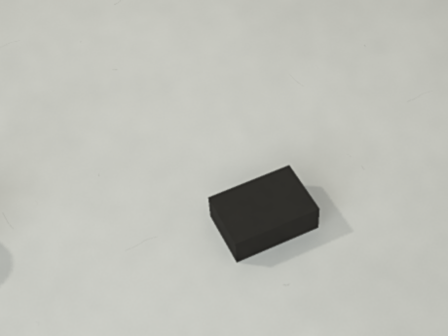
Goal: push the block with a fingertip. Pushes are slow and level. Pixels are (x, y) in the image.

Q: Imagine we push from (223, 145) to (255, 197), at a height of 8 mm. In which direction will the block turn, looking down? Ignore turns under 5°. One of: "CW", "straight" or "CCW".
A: straight
